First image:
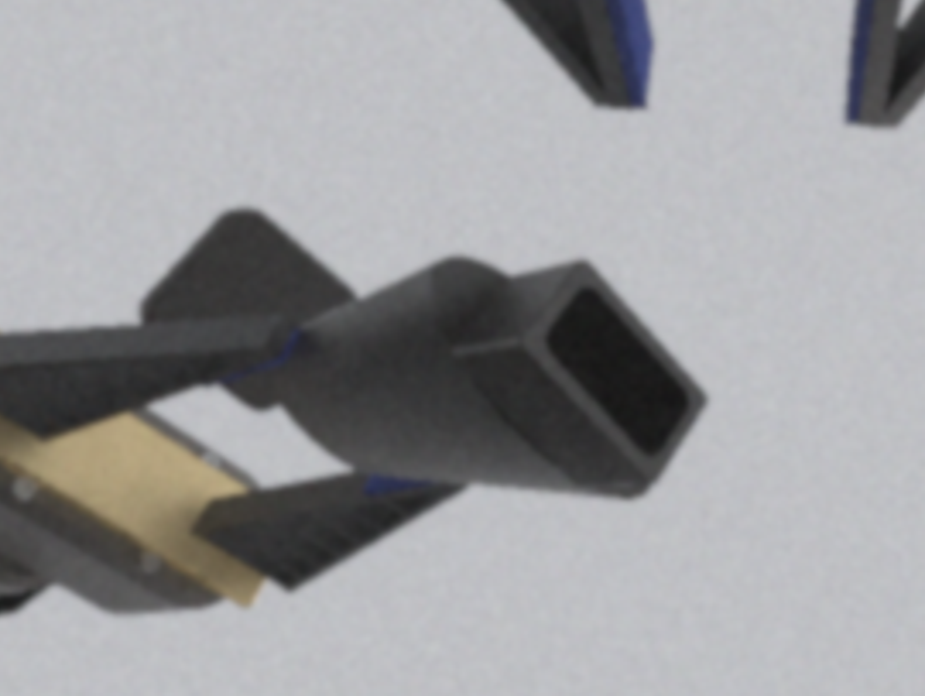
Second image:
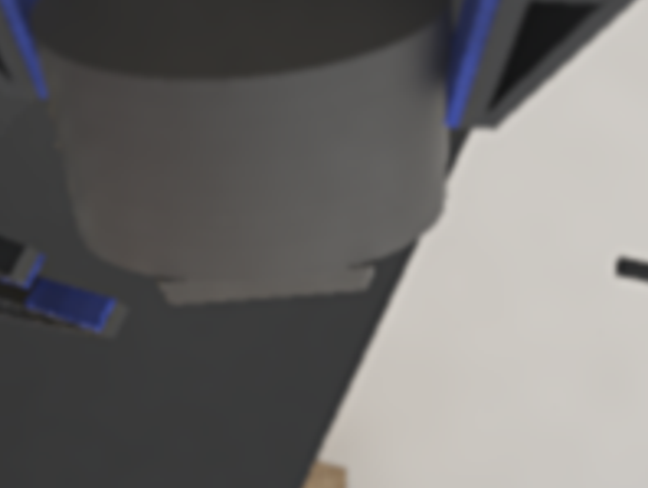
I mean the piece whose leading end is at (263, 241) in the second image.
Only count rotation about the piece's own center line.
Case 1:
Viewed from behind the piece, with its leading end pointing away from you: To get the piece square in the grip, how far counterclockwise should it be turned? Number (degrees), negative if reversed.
-9
